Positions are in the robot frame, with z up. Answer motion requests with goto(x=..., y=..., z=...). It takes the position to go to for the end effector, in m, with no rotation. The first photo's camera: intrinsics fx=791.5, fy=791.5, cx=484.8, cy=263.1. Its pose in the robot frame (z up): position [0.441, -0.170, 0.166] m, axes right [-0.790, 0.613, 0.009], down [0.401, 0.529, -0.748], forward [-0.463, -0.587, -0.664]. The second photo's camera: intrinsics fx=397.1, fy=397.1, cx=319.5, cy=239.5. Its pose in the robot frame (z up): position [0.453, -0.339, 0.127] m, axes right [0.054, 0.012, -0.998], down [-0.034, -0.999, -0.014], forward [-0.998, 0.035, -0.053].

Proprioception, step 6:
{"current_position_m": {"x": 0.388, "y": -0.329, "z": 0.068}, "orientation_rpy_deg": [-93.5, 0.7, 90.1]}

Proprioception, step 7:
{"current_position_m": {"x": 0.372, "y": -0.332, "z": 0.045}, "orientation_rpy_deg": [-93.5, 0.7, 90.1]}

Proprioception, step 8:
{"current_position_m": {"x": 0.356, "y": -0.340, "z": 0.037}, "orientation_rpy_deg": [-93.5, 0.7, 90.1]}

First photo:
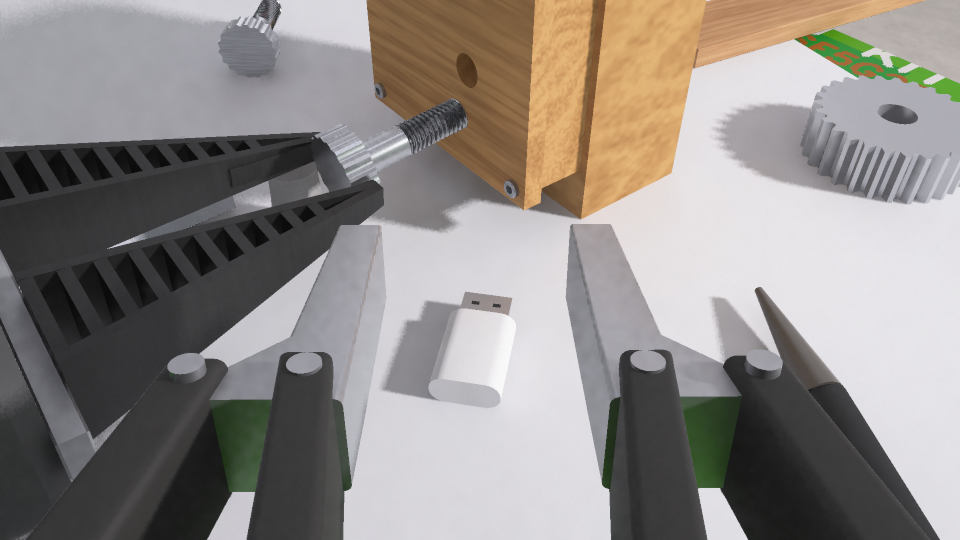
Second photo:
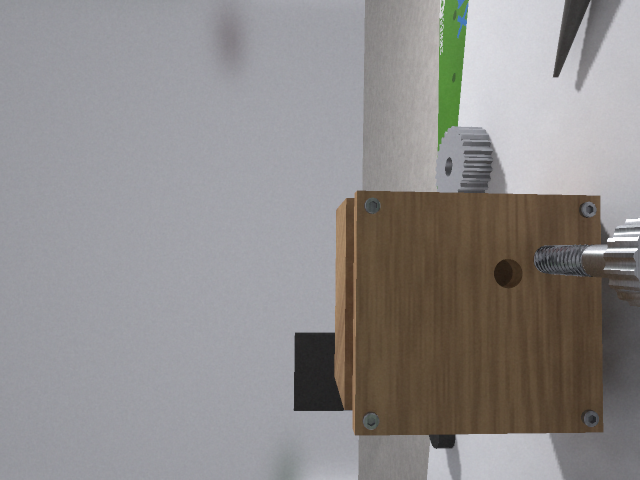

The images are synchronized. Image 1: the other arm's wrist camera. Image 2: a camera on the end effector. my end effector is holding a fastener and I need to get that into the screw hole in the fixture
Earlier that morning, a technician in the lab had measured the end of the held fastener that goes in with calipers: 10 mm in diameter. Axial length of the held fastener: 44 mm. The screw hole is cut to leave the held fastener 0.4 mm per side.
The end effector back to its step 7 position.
goto(x=0.372, y=-0.332, z=0.045)
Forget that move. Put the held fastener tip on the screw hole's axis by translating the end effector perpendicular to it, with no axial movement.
goto(x=0.356, y=-0.345, z=0.047)
